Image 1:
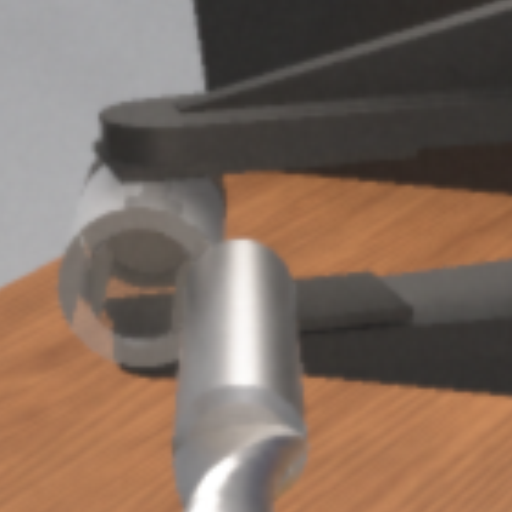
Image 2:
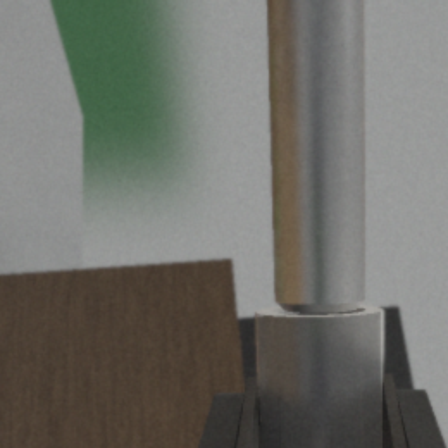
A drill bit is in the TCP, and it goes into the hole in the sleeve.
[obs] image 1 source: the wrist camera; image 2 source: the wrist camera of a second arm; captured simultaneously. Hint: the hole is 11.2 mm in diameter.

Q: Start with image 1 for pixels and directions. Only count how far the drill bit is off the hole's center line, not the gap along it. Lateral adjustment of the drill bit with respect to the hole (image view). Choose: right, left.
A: Left
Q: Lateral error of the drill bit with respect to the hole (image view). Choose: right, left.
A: Right
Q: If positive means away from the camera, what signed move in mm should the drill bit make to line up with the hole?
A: +1 mm
